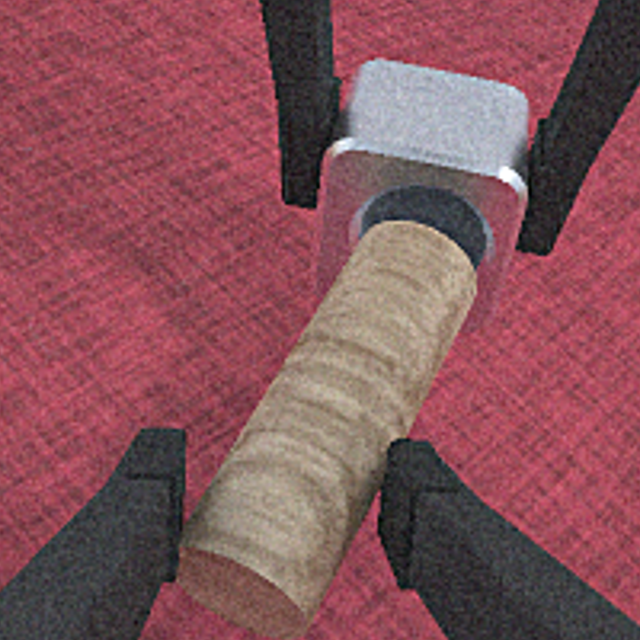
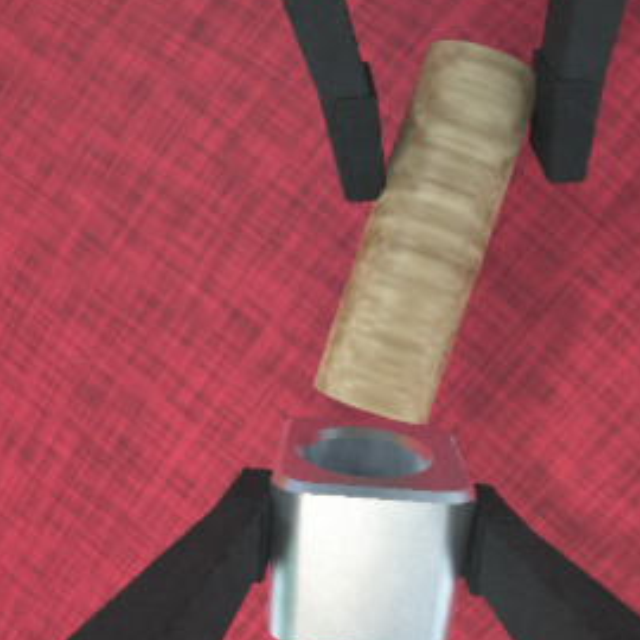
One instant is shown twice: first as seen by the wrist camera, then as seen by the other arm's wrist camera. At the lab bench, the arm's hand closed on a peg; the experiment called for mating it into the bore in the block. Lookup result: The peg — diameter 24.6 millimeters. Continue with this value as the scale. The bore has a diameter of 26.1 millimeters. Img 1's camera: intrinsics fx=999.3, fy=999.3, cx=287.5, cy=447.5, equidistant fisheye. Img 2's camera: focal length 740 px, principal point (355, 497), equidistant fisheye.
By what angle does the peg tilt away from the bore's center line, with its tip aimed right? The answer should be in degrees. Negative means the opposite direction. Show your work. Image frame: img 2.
Tip at (369, 403)
50 mm back along its center line: (447, 175)
If it were straight, that would be at (393, 158)
The difference has a component of 56.8 px right
At about 5.07 px/mm, that's 56.8 / 5.07 = 11.2 mm
Its rear end leans asin(11.2 / 50) = 13° that way, so its tip points left
=> -13

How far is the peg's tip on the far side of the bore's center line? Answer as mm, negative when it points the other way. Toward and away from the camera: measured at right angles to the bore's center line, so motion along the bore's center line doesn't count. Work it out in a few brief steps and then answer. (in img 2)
Img 2: tip at (369, 403), bore at (364, 450)
Img 1: tip at (416, 270), bore at (421, 244)
Let g be the gap along the axis, d the offset away from img 2's camera, and s the offset to the right in img 2
s ≈ 0.1 mm
In img 2 it looks 9.7 mm out along the axis: 0.94 g + 0.35 d = 9.7
In img 1 it looks 5.0 mm out along the axis: 0.6 g + 0.8 d - 0.07 s = 5.0
Solving: g = 11.1 mm, d = -2.1 mm
=> -2.1

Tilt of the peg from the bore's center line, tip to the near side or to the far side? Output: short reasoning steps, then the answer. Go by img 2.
If it were straight, the peg would be seen about 73° from end-on
It's seen about 83° from end-on
Its rear end leans 83 - 73 = 10° to the far side, so its tip points to the near side
=> Near side
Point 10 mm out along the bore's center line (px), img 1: (415, 274)
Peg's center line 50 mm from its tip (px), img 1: (306, 469)
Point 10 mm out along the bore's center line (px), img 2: (368, 405)
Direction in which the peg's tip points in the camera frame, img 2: [-0.31, 0.92, 0.25]
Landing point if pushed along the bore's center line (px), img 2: (365, 453)
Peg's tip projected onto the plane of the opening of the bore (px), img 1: (423, 236)
